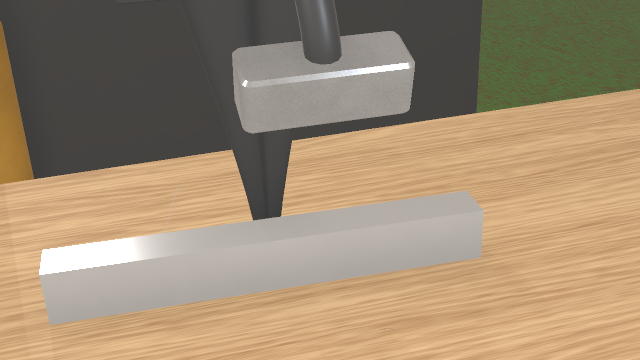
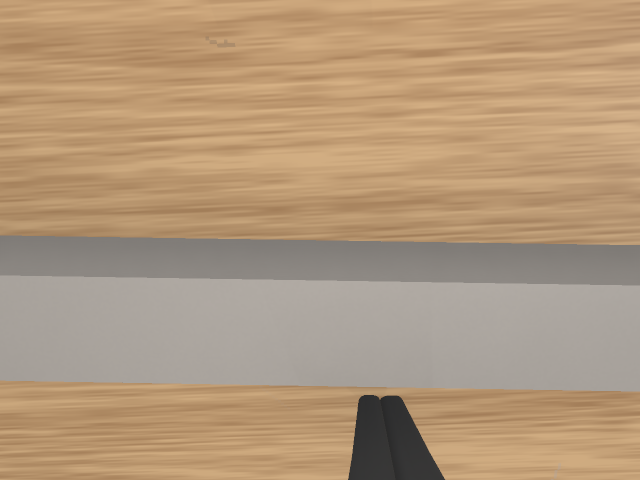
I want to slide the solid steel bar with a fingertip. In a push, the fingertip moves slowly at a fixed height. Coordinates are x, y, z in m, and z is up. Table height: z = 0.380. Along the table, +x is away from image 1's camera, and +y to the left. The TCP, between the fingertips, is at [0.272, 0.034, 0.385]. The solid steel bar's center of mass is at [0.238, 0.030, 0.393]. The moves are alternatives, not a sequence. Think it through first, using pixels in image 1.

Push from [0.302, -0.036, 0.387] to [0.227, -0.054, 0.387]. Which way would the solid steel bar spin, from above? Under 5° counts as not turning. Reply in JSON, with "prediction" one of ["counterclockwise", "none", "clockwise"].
Center of mass: [270, 253]
Path: [401, 197] to [454, 273]
Looking along the push, its line passes 0.079 m left of the center of mass.
Pushing on the left turns it clockwise.
Answer: {"prediction": "clockwise"}

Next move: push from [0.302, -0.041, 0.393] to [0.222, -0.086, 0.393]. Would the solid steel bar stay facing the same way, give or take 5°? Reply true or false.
Center of mass: [270, 253]
Path: [410, 187] to [527, 266]
Looking along the push, its line passes 0.093 m left of the center of mass.
Pushing on the left turns it clockwise.
Answer: false

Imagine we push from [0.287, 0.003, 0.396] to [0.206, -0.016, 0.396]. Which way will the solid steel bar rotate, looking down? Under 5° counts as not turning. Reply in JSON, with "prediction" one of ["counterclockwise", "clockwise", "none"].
Center of mass: [270, 253]
Path: [327, 198] to [373, 285]
Looking along the push, its line passes 0.037 m left of the center of mass.
Pushing on the left turns it clockwise.
Answer: {"prediction": "clockwise"}

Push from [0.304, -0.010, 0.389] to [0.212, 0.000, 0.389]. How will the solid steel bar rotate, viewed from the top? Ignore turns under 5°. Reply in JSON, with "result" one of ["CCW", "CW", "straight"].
Center of mass: [270, 253]
Path: [352, 193] to [335, 290]
Looking along the push, its line passes 0.032 m left of the center of mass.
Pushing on the left turns it clockwise.
Answer: {"result": "CW"}
